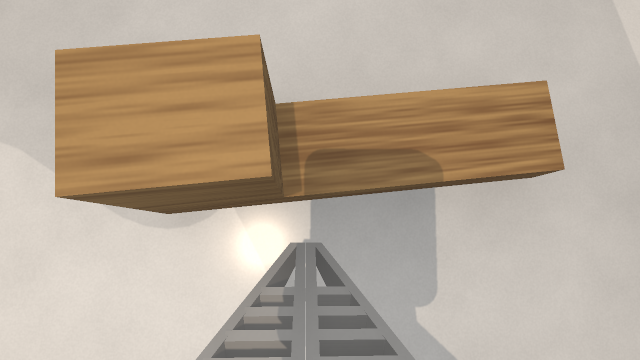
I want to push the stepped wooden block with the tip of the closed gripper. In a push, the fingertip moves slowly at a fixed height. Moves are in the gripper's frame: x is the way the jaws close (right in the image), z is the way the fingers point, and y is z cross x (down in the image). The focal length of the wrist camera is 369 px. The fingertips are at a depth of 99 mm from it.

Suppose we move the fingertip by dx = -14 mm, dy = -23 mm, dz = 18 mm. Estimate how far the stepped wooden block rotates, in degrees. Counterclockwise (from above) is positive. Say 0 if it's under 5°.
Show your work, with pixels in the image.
The push goes from (305, 250) to (254, 145).
In the image, it goes mostly up.
The center of mass is at (295, 145).
The push's line passes left of the center of mass.
Pushing up, left of the center of mass, turns it clockwise.
Answer: -13
